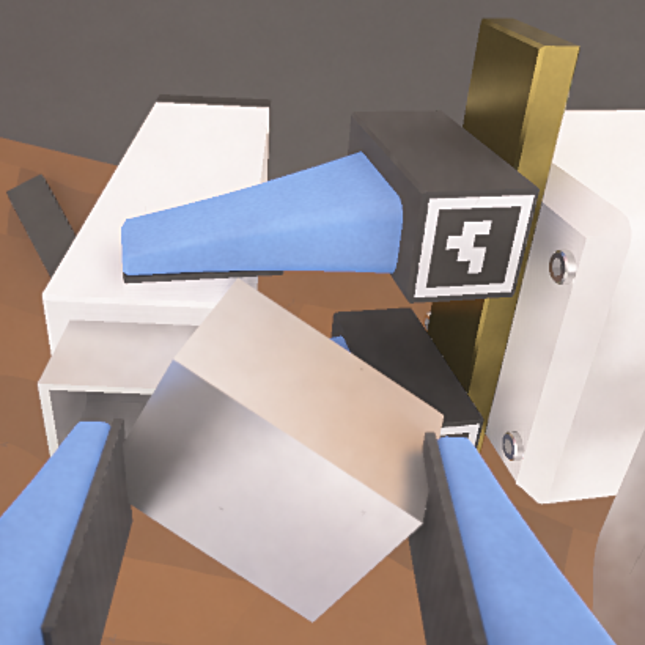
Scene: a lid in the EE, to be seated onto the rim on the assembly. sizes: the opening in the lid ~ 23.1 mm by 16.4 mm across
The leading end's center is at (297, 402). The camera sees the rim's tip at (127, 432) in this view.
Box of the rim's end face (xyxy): [37, 383, 210, 477]
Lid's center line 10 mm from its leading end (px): (270, 458)
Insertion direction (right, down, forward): [0.02, -0.54, 0.84]
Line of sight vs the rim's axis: 42 degrees
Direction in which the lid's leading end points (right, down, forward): [0.29, -0.50, 0.82]
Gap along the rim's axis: 8.4 mm
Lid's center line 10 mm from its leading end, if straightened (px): (297, 463)
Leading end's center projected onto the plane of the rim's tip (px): (297, 360)
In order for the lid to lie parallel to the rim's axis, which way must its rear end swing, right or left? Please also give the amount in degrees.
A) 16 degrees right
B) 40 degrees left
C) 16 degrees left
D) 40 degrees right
A
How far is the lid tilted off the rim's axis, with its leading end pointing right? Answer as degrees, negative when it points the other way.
+16
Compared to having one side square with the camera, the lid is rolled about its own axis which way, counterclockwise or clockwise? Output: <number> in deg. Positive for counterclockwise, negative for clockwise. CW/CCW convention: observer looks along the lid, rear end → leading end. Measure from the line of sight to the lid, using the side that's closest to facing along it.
-9
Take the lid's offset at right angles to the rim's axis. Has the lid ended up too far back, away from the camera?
No
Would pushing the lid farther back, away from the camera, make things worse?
No
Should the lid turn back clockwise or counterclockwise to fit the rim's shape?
counterclockwise
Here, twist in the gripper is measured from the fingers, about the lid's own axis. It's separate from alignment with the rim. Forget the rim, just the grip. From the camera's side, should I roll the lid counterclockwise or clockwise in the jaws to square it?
counterclockwise
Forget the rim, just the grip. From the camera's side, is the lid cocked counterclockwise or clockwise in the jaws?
clockwise
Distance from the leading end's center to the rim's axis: 25.3 mm
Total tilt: 16 degrees
